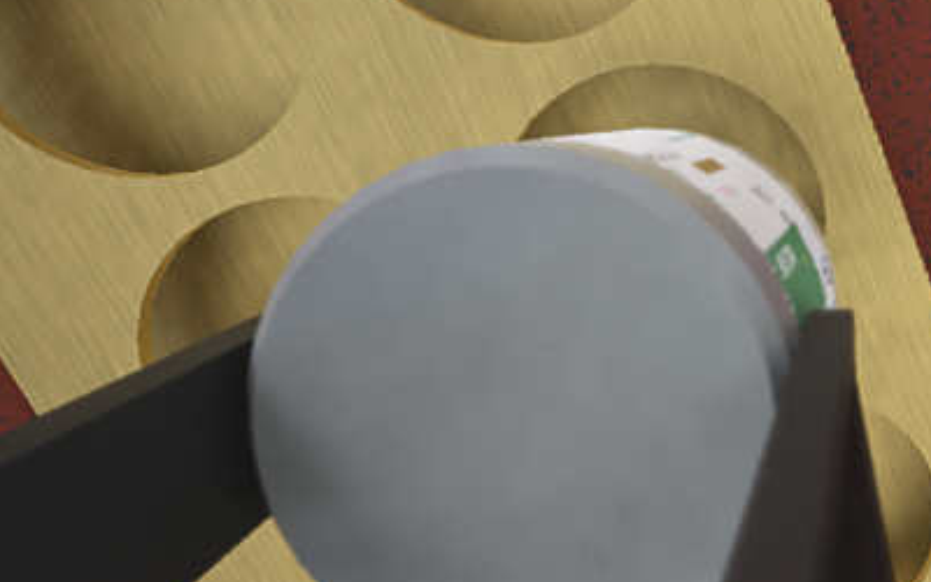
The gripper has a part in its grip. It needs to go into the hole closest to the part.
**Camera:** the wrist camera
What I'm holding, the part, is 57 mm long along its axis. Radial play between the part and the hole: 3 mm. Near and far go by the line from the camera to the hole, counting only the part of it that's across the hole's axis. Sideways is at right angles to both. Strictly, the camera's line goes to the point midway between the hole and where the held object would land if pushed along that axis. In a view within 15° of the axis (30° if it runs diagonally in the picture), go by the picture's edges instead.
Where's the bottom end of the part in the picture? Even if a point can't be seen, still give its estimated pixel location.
(665, 302)
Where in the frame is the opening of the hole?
(663, 227)
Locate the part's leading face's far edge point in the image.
(598, 443)
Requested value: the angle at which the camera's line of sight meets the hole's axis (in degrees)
17.1 deg
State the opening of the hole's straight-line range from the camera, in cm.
18.0 cm
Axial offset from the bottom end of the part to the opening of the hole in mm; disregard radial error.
29.9 mm
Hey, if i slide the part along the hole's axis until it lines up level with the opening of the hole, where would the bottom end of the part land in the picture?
(686, 249)
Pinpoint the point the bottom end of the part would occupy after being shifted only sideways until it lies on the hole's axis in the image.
(637, 276)
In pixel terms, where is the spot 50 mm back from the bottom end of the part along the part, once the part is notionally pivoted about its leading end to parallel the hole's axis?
(601, 463)
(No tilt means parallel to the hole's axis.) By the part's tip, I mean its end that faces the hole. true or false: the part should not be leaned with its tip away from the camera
true
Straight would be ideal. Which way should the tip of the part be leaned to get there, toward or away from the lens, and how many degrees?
Toward the lens, 3.8°
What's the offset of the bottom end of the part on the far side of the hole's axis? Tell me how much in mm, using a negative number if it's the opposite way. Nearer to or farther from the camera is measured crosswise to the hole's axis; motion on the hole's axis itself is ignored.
+2.2
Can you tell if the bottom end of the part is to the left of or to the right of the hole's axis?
Right
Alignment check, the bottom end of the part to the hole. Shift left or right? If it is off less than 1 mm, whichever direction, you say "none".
Left
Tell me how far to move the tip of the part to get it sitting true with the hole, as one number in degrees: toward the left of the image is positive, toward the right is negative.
9.5°
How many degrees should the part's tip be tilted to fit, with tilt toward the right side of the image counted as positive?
-9.5°
